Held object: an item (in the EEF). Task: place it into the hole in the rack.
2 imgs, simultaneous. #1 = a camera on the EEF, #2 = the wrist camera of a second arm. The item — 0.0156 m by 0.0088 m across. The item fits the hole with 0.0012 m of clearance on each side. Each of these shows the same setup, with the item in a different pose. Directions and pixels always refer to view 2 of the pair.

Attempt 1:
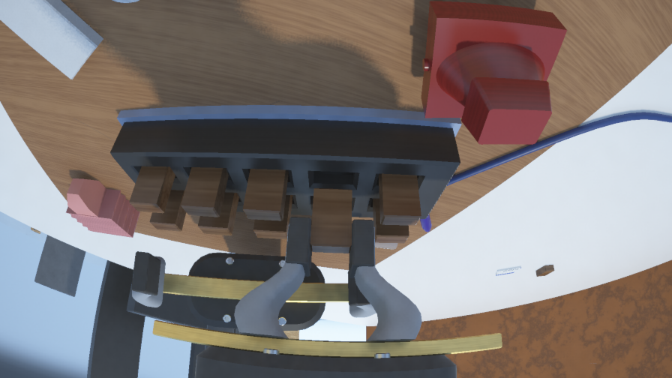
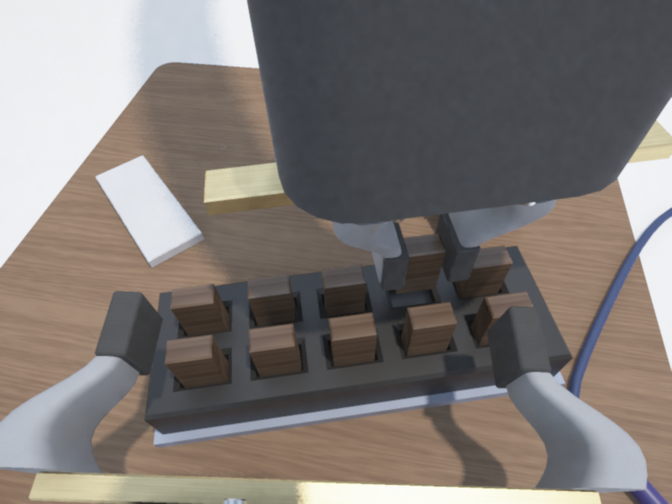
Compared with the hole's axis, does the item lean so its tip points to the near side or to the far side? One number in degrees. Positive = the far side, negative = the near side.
0
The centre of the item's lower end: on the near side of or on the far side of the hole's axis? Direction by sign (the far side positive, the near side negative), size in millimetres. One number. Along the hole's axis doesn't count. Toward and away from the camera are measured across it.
0
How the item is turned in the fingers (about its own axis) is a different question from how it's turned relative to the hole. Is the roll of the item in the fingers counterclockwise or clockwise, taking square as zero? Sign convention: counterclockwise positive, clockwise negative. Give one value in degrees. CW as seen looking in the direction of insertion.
0
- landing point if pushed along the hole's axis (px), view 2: (411, 290)

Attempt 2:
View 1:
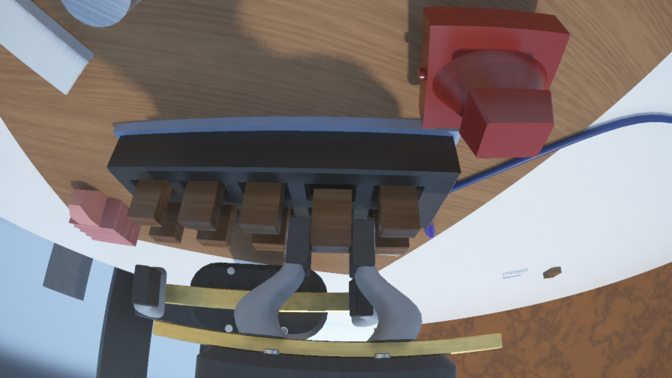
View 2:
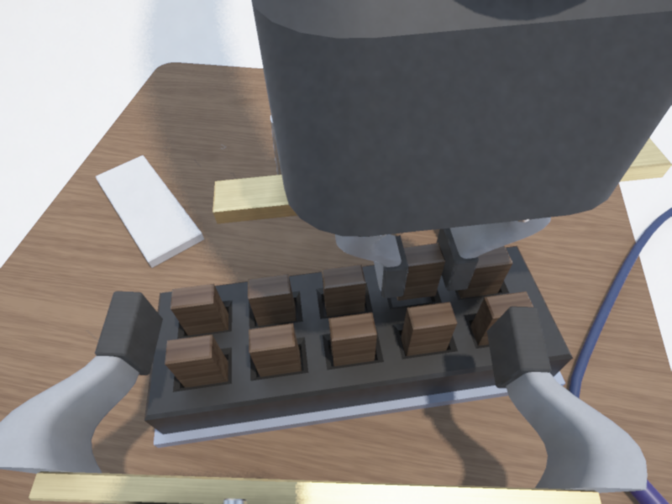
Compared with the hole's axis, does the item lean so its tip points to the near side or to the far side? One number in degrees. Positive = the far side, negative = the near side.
0
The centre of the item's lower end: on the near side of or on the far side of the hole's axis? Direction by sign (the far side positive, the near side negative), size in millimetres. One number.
0
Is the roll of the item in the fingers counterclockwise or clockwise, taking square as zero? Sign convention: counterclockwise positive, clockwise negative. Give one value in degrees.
+2
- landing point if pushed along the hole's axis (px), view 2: (413, 290)
